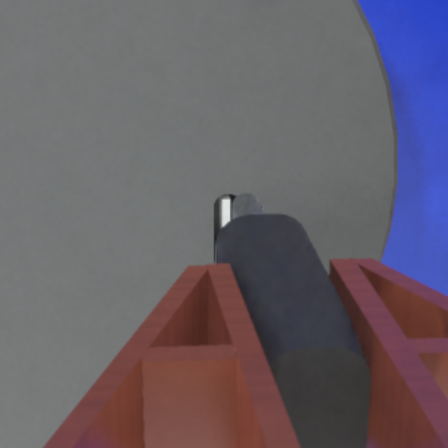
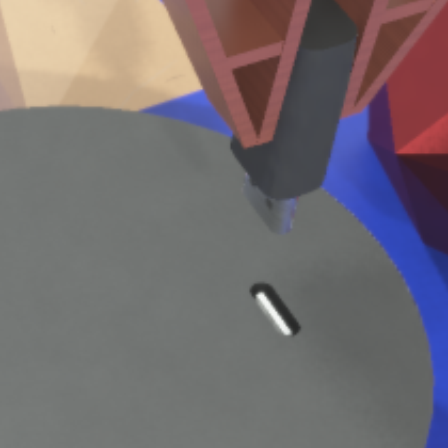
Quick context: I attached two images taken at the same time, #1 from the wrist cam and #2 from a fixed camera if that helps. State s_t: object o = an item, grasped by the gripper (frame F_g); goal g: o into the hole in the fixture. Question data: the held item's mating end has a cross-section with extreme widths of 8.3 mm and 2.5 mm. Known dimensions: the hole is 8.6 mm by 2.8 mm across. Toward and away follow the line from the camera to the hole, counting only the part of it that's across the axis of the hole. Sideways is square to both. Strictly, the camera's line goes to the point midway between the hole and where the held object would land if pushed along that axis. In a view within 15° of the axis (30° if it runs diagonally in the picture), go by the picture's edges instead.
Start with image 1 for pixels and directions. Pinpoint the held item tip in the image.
(245, 234)

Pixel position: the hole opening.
(227, 232)

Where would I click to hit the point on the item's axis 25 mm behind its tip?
(306, 391)

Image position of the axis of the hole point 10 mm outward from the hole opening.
(244, 278)

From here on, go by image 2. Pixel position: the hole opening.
(275, 309)

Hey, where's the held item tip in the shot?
(266, 210)

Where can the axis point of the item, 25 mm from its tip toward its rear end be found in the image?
(304, 35)

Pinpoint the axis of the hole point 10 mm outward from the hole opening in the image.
(289, 249)

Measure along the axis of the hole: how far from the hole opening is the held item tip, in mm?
11.3 mm

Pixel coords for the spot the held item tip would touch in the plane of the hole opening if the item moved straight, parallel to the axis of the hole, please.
(251, 278)

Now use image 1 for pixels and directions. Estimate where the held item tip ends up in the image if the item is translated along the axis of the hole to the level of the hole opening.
(226, 185)

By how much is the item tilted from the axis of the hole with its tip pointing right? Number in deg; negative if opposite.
0

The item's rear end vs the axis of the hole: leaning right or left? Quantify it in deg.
0 degrees

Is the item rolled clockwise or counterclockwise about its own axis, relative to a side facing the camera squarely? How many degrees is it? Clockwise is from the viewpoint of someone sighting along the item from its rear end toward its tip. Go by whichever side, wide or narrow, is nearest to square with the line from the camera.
clockwise, 19 degrees

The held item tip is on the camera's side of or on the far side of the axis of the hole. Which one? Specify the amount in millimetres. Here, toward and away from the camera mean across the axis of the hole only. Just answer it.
camera's side, 5.0 mm

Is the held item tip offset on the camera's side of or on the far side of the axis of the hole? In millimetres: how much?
camera's side, 5.0 mm

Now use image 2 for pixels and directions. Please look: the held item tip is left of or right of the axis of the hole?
left

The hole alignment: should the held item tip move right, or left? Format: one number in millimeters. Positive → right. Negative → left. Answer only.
3.4
